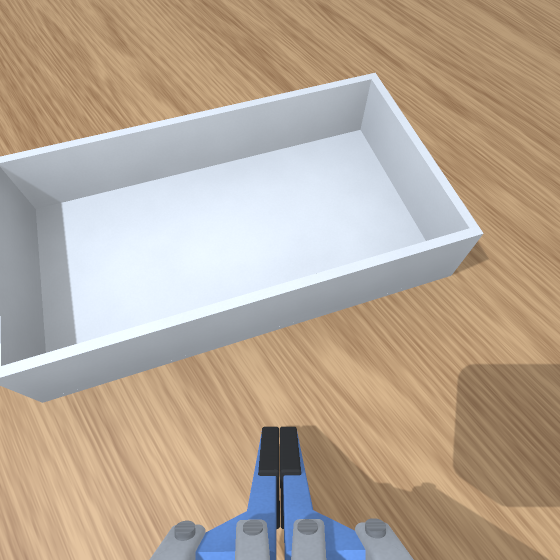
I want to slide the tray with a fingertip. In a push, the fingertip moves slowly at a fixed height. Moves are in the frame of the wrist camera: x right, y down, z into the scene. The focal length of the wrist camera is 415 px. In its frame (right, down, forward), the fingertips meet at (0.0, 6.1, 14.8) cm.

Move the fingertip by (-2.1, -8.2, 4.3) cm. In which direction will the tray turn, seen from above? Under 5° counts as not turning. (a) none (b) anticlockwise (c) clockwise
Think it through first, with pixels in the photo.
The push goes from (279, 450) to (233, 233).
In the photo, it goes mostly up.
The center of mass is at (228, 227).
The push's line passes through the center of mass.
Pushing up, through the center of mass, slides it with almost no turn.
Answer: a
